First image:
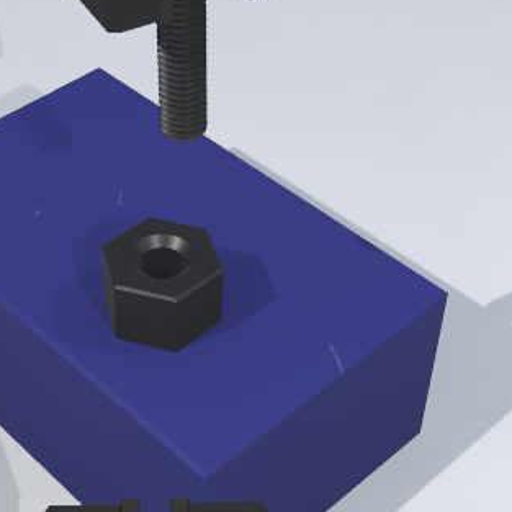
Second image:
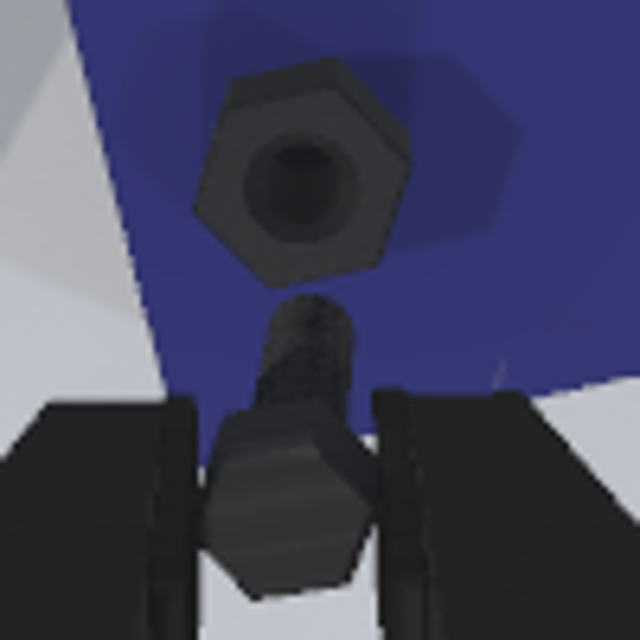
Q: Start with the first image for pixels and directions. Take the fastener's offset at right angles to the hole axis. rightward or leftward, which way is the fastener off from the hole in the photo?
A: rightward
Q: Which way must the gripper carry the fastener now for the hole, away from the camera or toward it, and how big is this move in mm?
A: Away from the camera, 3 mm.
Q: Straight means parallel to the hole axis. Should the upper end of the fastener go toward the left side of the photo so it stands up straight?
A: No
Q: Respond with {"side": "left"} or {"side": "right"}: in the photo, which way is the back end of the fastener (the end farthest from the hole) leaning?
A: {"side": "left"}
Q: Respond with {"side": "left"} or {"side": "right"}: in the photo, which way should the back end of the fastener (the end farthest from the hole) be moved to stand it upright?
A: {"side": "right"}
